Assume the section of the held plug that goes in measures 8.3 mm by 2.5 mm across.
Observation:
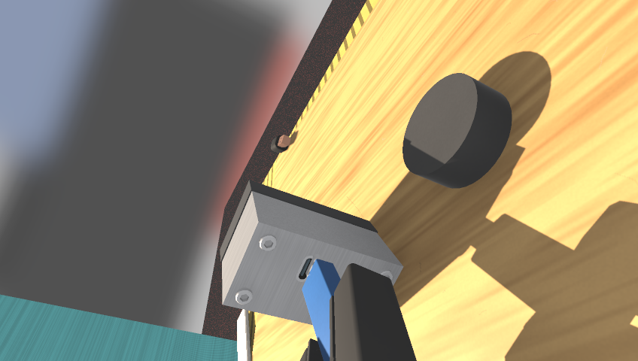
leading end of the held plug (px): [312, 264]
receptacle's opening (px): [306, 268]
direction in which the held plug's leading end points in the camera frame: [-0.21, -0.30, 0.93]
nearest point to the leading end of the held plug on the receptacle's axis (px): [309, 277]
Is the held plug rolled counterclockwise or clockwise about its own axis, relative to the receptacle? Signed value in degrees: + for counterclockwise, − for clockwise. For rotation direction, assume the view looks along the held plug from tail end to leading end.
0
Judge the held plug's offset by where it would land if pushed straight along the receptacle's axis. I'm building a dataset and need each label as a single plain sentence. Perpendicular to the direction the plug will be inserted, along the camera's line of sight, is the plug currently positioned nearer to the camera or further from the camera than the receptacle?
It is positioned nearer to the camera.
